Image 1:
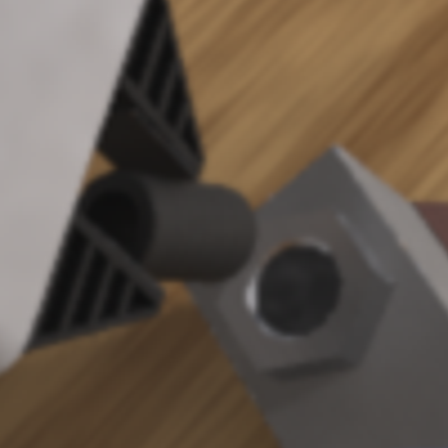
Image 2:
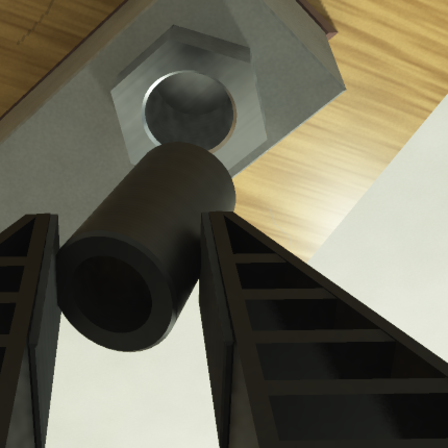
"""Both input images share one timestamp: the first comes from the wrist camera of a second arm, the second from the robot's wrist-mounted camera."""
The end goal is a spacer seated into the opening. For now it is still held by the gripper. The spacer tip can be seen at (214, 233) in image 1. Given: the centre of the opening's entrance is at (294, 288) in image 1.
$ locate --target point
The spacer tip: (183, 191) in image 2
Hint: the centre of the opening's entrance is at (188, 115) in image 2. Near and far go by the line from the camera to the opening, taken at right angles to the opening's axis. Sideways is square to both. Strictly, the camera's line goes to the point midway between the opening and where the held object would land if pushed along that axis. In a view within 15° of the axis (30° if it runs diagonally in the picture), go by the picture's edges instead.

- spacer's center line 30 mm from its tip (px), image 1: (111, 224)
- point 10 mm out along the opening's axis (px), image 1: (271, 274)
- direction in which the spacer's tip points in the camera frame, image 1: [0.40, 0.21, 0.89]
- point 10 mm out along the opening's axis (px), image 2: (185, 136)
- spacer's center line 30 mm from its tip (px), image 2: (111, 293)
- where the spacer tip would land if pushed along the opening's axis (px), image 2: (194, 113)
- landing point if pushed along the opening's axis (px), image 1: (294, 281)
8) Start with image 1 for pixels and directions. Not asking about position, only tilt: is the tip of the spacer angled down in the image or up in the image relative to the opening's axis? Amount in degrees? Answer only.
up, 13.1 deg
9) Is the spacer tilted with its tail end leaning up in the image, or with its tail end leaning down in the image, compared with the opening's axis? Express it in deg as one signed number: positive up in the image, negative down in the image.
-13.1
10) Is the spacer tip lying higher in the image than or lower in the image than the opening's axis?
higher
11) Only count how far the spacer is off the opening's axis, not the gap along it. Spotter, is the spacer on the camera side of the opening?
No
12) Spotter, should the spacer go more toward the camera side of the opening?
Yes
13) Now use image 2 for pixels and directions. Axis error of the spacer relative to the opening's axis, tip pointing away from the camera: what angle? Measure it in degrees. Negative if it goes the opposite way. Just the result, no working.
+0.8
